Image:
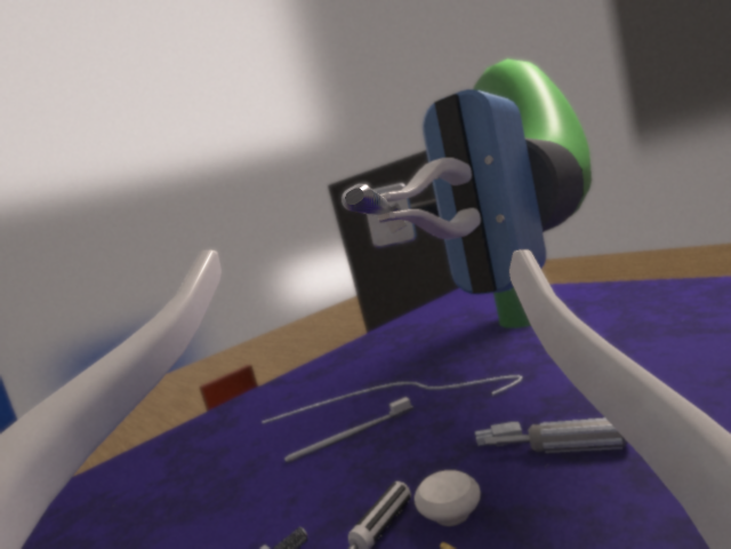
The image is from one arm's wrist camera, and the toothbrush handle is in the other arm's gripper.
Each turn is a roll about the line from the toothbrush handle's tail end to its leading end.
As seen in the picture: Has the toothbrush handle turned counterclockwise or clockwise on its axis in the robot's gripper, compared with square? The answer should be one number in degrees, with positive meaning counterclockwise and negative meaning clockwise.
16

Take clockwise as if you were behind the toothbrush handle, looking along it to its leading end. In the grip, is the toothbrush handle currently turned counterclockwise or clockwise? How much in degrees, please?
clockwise, 16°

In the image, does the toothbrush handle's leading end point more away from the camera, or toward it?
toward

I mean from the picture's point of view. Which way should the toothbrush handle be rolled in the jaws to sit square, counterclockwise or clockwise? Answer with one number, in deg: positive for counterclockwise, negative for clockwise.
-16
